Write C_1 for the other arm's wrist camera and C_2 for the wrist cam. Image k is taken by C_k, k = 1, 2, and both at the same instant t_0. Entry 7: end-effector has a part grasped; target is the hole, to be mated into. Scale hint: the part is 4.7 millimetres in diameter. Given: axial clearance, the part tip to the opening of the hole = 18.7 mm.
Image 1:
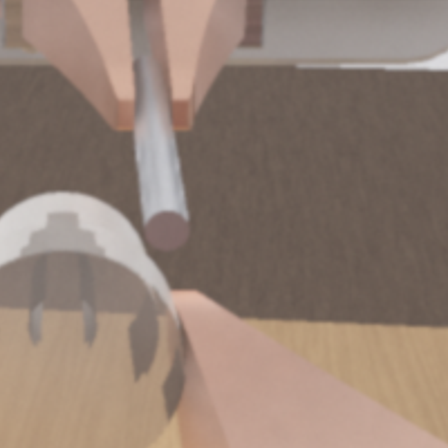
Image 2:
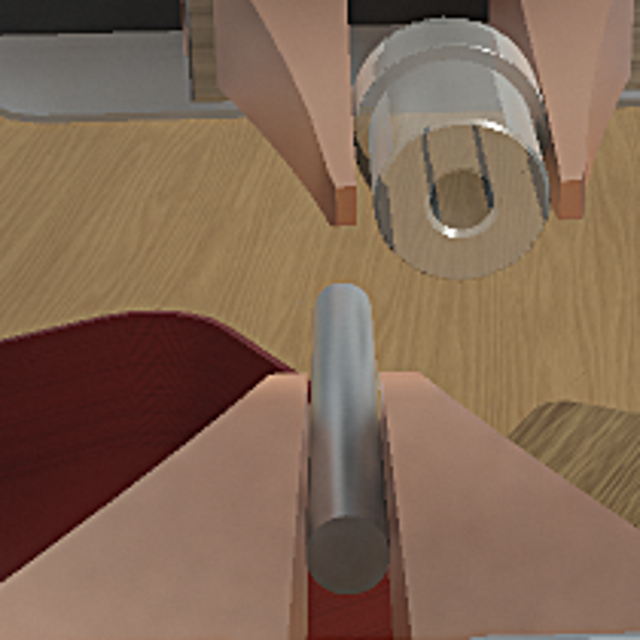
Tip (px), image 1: [167, 230]
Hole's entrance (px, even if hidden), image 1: [62, 274]
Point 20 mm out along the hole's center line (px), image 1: [62, 218]
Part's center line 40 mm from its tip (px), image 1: [148, 95]
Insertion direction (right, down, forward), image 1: [0.00, 0.25, -0.97]
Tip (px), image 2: [342, 311]
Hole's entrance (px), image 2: [462, 203]
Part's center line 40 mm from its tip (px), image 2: [346, 495]
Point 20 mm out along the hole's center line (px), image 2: [480, 303]
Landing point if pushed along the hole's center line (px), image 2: [338, 216]
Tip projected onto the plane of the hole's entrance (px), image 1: [181, 284]
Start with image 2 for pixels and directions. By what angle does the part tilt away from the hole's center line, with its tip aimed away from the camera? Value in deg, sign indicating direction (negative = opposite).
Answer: +11
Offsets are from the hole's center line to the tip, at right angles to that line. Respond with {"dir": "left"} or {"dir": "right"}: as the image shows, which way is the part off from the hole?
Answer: {"dir": "left"}
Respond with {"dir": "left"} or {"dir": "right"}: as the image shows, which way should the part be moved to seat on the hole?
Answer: {"dir": "right"}
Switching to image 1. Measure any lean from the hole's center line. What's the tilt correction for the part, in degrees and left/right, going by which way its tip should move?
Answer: 2° right
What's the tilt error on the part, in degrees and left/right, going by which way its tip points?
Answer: 2° left
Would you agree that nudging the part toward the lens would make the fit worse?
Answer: No
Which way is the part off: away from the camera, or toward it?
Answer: away
